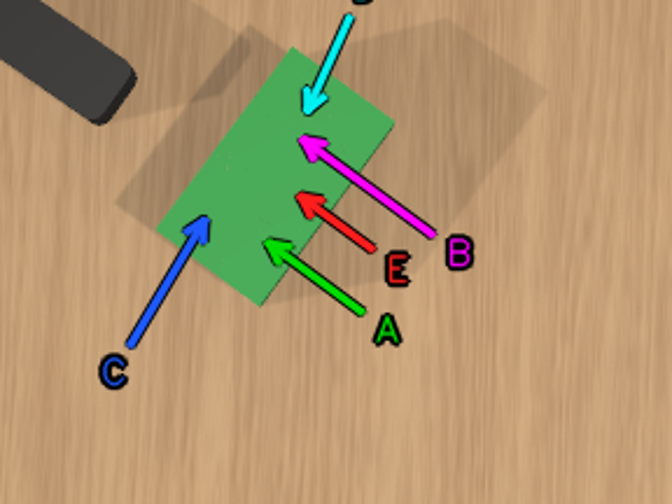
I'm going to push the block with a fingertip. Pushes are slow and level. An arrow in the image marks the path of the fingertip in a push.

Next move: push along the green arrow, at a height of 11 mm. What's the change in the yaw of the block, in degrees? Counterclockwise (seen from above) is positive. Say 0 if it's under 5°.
-23
